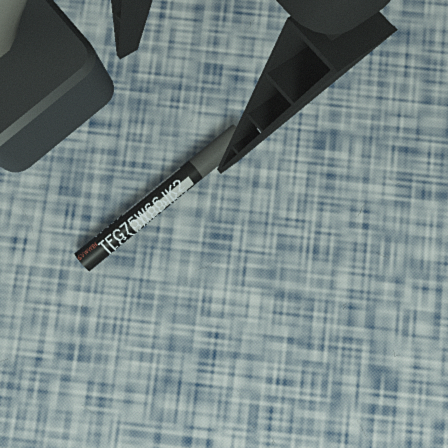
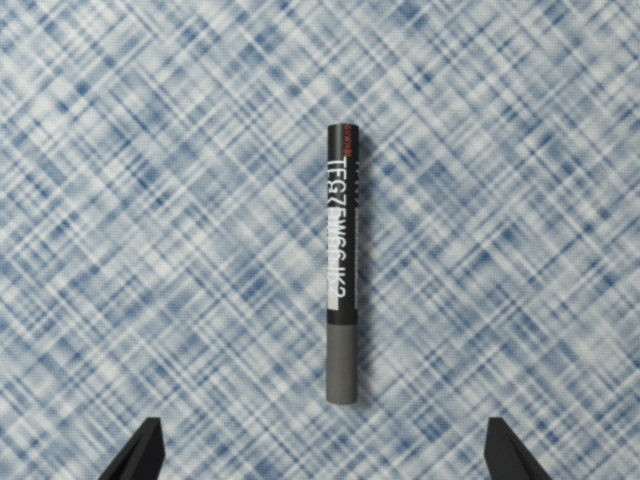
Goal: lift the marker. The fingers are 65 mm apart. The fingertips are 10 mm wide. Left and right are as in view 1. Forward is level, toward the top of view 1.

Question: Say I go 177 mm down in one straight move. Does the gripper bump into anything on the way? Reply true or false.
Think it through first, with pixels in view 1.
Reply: Path of the gripper's tip: [176, 108] to [196, 191]
Height above the table: 171 mm to -7 mm
After 170 mm, a finger hits the table at [230, 220].
Answer: true
